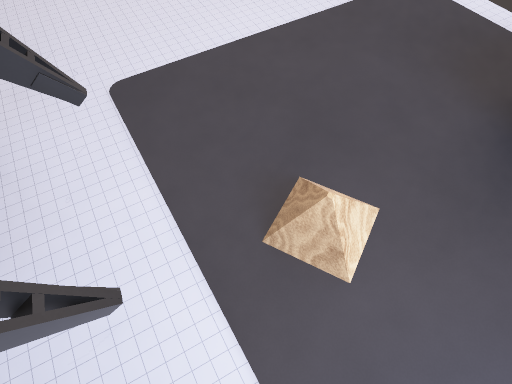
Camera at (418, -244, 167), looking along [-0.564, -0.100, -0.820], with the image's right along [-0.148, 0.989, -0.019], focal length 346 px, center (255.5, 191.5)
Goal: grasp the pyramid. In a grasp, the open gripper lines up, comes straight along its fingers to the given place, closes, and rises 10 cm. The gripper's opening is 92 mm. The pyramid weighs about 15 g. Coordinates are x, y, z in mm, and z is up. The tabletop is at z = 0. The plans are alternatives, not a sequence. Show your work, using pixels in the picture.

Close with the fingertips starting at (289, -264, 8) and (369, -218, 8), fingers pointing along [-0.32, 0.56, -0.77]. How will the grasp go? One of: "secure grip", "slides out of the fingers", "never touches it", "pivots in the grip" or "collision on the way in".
Open fingertips: (260, 166) and (336, 312)
Their height above the table: 8 mm
Way in: clear.
The fingers overlap it by 4 mm from their tips.
They meet a corner or a slope.
That's too steep for friction to hold.
Answer: slides out of the fingers

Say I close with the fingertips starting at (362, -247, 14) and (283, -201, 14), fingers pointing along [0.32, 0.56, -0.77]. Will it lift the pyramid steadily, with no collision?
Open fingertips: (274, 284) and (371, 161)
Their height above the table: 14 mm
Way in: clear.
The fingers overlap it by 13 mm from their tips.
They meet a corner or a slope.
That's too steep for friction to hold.
Answer: No
